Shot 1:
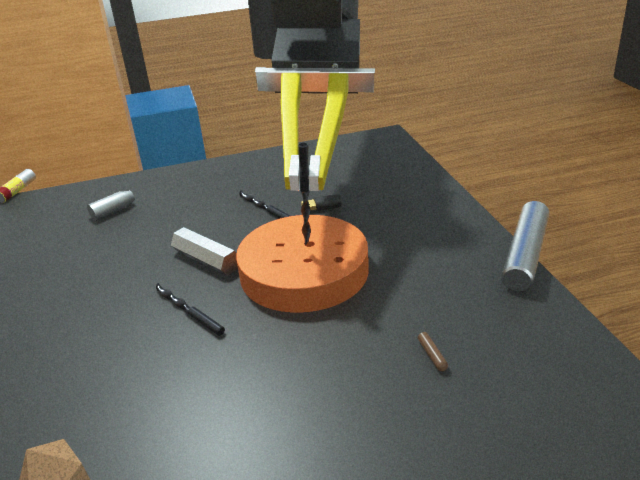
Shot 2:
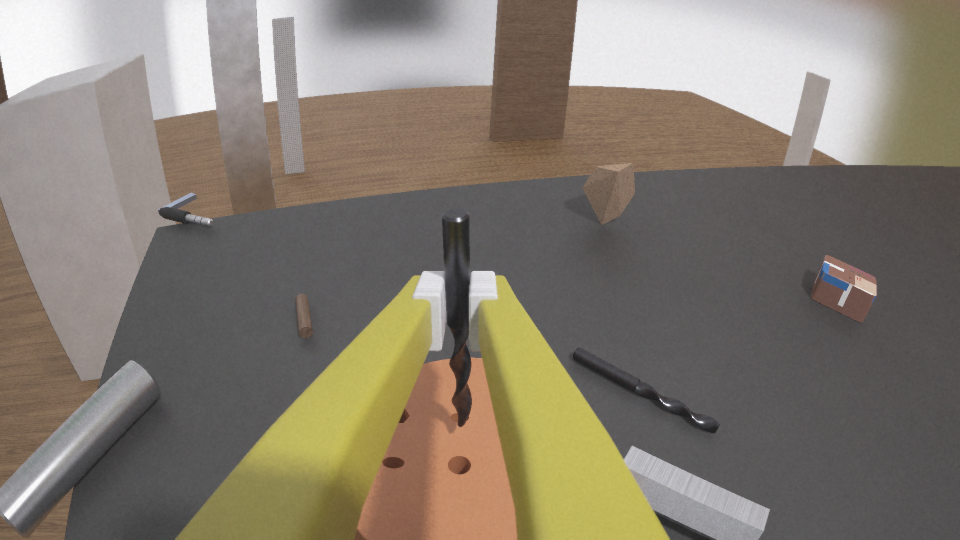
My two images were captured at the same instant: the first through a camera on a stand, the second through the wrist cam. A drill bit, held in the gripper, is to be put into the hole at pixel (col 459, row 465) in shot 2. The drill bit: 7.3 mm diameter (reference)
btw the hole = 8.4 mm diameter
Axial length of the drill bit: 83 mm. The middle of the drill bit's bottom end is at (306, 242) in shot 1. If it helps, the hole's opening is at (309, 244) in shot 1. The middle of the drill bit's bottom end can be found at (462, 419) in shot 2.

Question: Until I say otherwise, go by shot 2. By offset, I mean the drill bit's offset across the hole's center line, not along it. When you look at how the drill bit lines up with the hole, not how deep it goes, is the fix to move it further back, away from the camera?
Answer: No

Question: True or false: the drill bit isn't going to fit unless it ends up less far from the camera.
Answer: True

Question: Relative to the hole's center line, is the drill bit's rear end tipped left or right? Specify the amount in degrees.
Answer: left, 3°

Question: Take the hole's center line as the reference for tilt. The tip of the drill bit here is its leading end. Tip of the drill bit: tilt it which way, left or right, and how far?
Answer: 3° to the left

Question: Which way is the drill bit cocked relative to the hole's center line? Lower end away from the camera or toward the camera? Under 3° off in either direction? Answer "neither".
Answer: neither

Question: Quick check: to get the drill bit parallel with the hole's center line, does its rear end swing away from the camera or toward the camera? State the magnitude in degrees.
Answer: 0°
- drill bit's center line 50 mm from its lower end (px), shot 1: (304, 185)
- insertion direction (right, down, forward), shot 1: [0.07, 0.84, 0.54]
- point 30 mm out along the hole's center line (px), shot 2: (461, 412)
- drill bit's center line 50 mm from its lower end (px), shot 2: (458, 312)
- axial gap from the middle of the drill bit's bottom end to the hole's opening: 10.4 mm
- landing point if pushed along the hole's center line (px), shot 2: (461, 436)
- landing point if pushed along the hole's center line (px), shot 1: (307, 253)

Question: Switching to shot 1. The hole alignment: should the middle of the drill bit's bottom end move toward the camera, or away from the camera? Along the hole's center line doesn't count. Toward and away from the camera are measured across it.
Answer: away

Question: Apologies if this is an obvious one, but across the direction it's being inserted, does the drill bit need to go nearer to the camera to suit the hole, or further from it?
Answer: further
